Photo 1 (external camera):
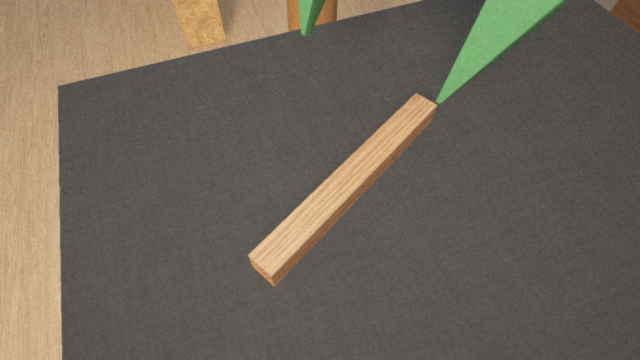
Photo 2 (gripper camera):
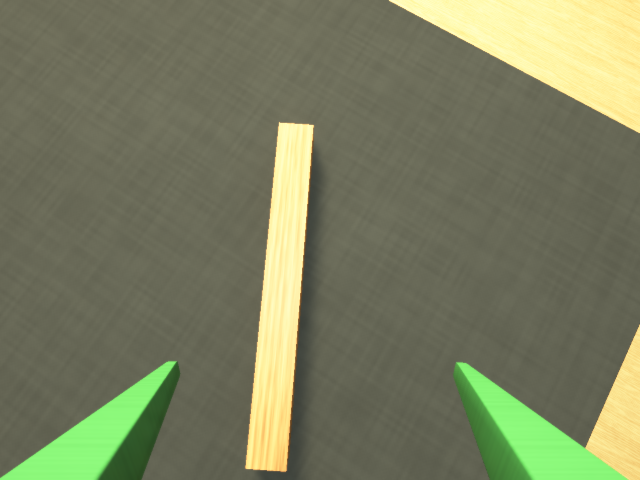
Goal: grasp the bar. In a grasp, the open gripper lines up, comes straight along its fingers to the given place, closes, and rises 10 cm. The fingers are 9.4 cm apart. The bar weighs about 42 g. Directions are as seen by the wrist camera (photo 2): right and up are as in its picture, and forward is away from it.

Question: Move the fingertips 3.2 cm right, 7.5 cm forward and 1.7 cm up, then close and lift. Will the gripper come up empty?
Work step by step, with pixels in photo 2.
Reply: Open fingertips: (290, 287) and (458, 288)
Their height above the table: 0.8 cm
Way in: a finger hits the bar at (283, 309).
Answer: Yes.

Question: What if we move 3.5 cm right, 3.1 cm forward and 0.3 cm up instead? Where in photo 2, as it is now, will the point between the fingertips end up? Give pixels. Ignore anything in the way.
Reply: (397, 334)

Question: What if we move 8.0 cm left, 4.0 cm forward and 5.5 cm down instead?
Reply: (142, 456)

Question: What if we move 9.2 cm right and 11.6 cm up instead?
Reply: (585, 29)

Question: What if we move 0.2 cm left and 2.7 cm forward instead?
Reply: (311, 343)
